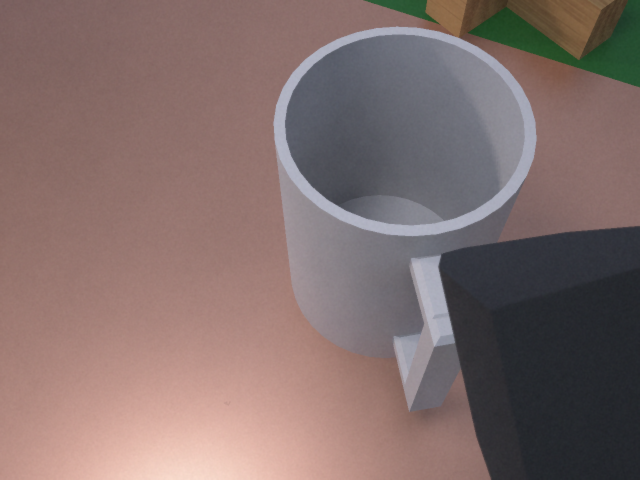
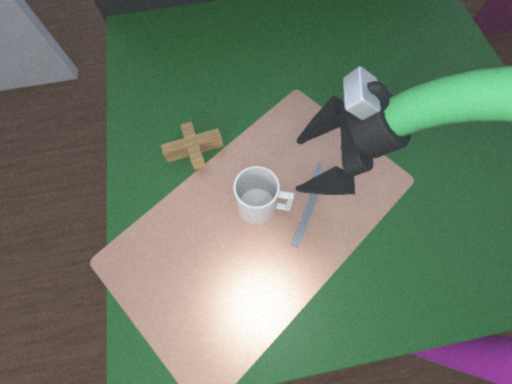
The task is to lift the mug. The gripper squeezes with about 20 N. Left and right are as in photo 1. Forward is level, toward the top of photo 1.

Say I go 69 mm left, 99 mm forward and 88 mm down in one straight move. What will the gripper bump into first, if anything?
The mug
